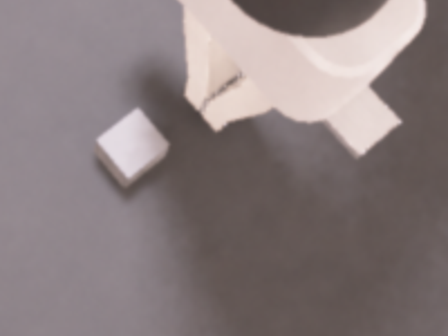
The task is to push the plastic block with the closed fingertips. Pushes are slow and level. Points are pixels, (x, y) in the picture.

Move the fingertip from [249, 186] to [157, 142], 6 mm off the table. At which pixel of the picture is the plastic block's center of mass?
[131, 148]

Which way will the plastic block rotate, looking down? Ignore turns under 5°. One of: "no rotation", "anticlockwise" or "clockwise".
anticlockwise
